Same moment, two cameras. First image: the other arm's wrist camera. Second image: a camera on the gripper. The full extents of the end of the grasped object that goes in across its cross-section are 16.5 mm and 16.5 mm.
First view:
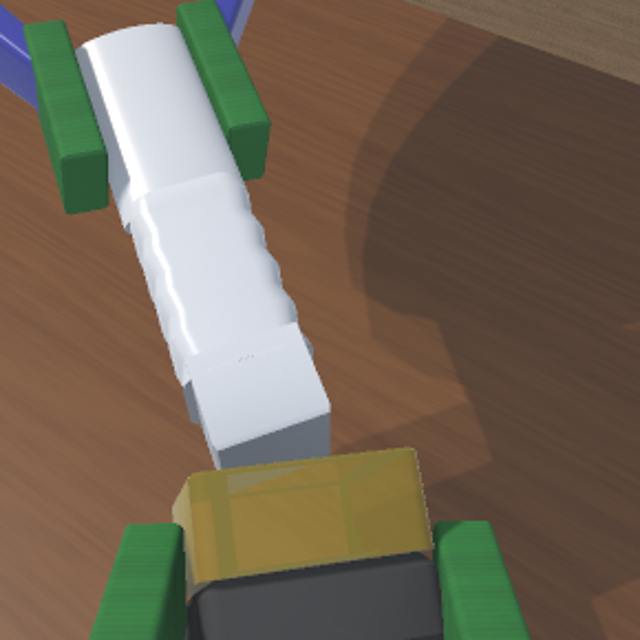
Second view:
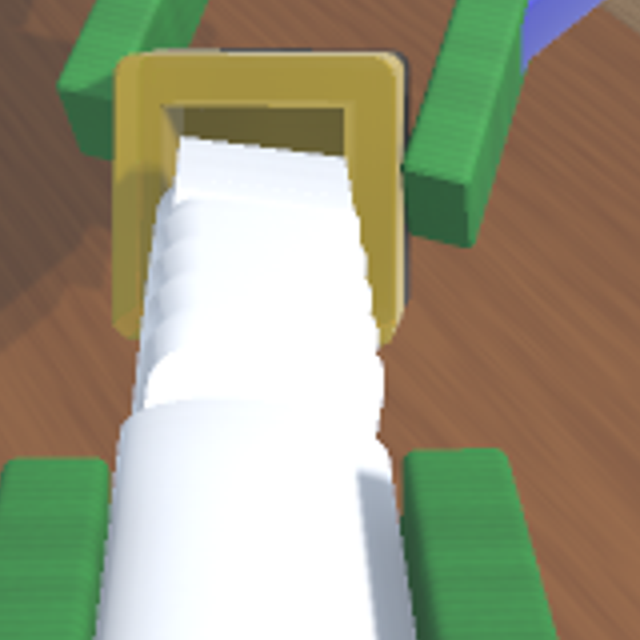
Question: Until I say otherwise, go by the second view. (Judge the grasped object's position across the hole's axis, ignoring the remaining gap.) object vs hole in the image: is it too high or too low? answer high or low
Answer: low

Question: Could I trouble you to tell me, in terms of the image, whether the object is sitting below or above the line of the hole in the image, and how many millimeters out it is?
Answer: Below, 2 mm

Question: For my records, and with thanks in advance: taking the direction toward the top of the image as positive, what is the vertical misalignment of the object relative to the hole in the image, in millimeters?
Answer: -2 mm

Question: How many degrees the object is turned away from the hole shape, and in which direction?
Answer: 9° clockwise

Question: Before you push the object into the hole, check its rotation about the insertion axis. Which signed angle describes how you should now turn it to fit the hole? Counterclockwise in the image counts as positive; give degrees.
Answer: +9°

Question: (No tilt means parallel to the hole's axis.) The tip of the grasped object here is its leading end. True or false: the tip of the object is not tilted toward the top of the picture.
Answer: False

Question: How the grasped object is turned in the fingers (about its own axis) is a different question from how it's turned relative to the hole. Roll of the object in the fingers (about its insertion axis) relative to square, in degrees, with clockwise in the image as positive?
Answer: 9°

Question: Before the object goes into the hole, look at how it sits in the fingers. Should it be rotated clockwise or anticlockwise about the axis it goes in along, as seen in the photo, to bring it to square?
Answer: It should be rotated anticlockwise.

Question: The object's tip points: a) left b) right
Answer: a

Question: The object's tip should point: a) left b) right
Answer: b

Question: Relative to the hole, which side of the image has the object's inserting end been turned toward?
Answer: Left
